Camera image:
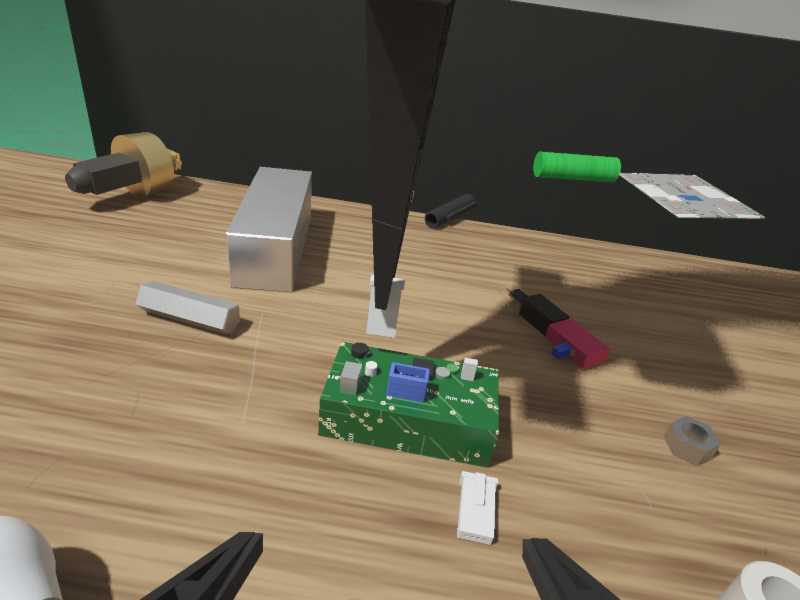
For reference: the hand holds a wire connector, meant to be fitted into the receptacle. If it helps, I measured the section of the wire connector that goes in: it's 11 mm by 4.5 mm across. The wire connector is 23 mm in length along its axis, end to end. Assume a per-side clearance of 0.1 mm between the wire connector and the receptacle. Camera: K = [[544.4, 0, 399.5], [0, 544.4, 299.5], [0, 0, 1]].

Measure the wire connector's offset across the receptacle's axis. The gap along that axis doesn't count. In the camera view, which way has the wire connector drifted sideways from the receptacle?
To the left

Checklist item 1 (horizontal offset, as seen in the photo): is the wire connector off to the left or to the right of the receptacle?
Left

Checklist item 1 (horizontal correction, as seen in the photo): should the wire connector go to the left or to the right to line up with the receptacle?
Right

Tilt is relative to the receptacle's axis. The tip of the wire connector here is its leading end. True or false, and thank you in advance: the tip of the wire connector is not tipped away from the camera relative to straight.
True

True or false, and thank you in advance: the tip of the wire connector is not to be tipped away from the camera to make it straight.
False

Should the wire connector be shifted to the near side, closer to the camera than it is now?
Yes

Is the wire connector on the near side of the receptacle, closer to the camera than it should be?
No

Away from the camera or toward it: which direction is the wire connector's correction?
Toward the camera.
